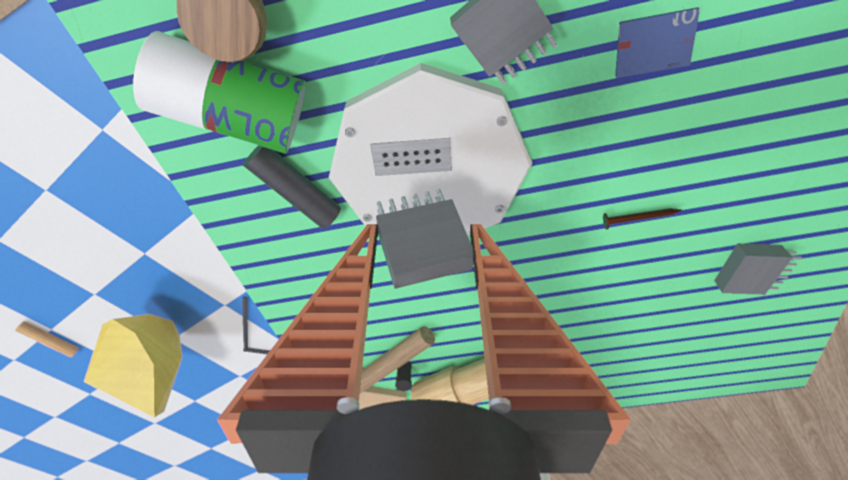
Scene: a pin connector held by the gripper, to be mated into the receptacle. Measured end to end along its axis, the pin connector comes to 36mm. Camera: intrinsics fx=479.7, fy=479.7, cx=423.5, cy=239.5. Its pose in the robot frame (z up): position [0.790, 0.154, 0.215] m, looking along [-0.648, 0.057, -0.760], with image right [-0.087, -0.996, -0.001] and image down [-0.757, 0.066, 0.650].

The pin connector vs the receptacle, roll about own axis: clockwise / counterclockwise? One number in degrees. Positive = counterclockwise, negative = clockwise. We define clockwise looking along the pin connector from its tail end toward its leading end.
-5
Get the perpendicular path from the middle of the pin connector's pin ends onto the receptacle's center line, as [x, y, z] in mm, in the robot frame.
[-5.2, 0.2, 0.0]
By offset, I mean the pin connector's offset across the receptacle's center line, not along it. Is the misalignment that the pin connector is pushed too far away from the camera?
No
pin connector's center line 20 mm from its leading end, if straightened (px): (407, 230)
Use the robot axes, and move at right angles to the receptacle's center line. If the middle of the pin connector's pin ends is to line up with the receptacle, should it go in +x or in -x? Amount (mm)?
5.2 mm -x
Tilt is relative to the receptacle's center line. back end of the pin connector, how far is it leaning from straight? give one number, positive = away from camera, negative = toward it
+17°
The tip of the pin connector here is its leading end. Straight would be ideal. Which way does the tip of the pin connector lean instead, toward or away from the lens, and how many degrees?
Toward the lens, 17°
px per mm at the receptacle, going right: 2.1
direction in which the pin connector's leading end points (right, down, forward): [-0.29, -0.81, 0.51]
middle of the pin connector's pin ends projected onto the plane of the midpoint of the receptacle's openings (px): (411, 148)
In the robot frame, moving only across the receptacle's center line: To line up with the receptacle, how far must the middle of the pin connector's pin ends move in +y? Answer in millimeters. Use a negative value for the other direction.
+0.2
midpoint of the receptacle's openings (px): (411, 158)
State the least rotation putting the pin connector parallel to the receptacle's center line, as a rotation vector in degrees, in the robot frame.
[-16, 18, 0]
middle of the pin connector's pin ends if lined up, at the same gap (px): (409, 210)
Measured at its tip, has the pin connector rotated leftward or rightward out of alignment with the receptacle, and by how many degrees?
Leftward, 18°
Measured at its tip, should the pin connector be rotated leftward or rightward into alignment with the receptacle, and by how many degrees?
Rightward, 18°
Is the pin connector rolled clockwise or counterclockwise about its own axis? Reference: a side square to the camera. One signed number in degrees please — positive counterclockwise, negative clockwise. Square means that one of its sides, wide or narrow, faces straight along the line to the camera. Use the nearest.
-13
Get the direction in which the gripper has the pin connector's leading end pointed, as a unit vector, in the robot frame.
[0.31, 0.27, -0.91]
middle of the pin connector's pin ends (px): (408, 199)
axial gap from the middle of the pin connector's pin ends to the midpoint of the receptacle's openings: 41.7 mm
